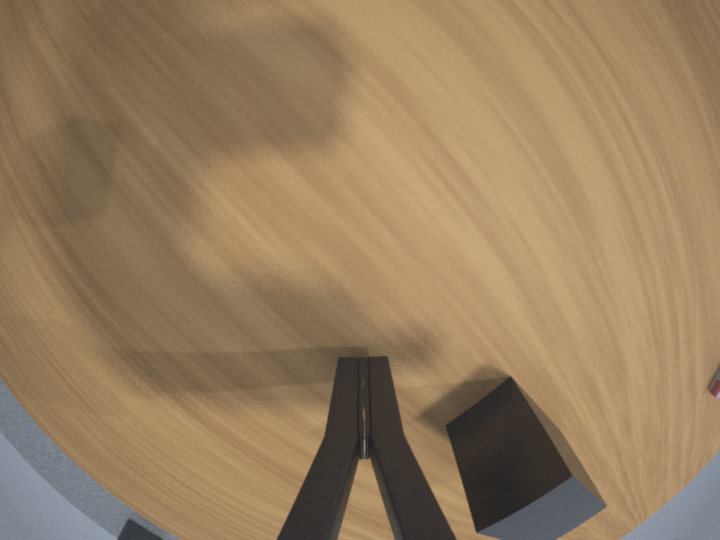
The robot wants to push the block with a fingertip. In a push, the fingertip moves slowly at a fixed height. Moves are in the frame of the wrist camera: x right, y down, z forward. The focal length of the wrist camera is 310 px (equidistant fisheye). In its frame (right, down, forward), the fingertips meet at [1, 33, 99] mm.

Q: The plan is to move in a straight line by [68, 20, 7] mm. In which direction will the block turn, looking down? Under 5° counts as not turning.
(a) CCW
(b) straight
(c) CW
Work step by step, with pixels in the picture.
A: The push goes from [363, 371] to [530, 402].
In the picture, it goes mostly right.
The center of mass is at [531, 471]. Projected to the push's height, it's at [514, 437].
The push's line passes above the center of mass.
Pushing right, above the center of mass, turns it clockwise.
Answer: c

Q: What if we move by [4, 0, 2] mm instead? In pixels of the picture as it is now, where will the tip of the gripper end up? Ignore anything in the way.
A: [376, 369]

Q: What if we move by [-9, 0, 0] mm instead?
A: [335, 371]
